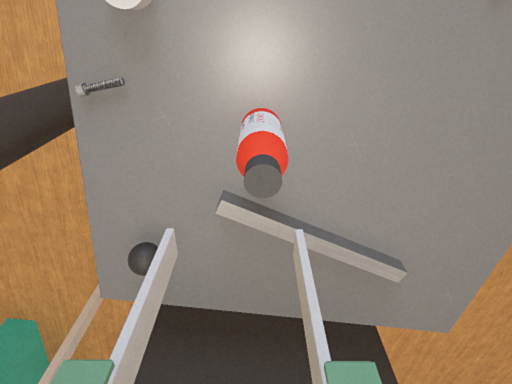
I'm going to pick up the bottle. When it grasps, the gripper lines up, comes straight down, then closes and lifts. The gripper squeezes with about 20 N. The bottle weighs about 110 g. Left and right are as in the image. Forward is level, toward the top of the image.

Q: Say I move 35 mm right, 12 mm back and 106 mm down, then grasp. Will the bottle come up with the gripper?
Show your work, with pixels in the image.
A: Open fingertips: (253, 168) and (323, 168)
Their height above the table: 103 mm
Way in: a finger hits the bottle at (249, 190).
Answer: No.
